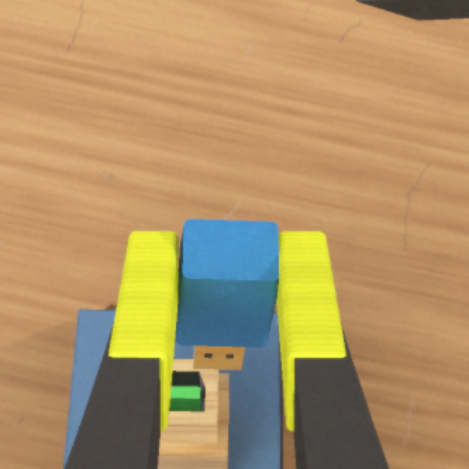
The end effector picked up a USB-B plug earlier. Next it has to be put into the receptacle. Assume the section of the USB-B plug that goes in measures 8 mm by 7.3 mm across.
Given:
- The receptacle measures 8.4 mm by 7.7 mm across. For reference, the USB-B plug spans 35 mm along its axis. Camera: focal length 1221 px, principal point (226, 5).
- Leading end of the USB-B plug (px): (217, 349)
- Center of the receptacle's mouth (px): (183, 390)
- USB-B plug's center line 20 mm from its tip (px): (224, 295)
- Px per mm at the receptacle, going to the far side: 5.3
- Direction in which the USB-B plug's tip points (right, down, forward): [-0.06, 0.63, 0.77]
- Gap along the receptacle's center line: 29 mm
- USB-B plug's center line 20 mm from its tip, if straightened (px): (216, 302)
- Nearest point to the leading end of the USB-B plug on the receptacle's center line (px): (178, 334)
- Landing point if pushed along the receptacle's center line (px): (218, 404)
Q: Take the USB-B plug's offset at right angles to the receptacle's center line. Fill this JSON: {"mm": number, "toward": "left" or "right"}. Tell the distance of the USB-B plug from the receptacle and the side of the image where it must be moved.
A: {"mm": 6, "toward": "left"}
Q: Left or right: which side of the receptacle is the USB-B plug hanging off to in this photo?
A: right
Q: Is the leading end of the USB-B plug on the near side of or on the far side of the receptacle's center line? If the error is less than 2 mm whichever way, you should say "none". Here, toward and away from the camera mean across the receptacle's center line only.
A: Near side
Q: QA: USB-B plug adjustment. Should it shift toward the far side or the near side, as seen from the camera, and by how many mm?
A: Far side, 3 mm
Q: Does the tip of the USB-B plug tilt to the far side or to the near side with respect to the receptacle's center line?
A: Near side
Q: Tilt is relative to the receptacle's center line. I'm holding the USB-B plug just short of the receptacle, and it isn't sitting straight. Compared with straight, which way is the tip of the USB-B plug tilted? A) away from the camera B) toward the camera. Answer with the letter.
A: B
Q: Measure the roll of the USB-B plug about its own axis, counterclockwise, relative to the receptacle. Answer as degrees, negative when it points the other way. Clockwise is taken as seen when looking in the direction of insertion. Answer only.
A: 1
